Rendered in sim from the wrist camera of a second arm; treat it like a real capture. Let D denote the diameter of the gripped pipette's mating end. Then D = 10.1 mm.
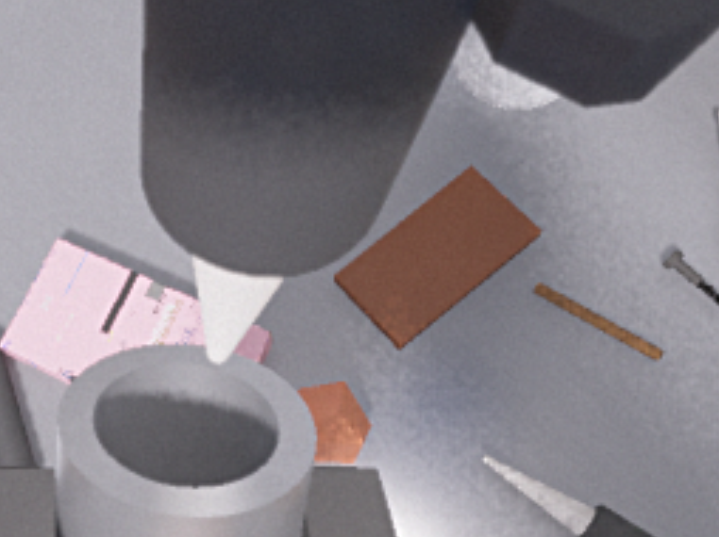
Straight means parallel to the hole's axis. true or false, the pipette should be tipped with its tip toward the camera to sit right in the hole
true
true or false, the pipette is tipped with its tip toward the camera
false
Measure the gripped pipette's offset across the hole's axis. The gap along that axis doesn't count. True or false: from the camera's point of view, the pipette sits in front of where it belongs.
False
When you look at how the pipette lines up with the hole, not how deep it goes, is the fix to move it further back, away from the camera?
No
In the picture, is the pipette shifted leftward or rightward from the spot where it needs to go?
It's shifted rightward.
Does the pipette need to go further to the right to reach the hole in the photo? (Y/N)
N
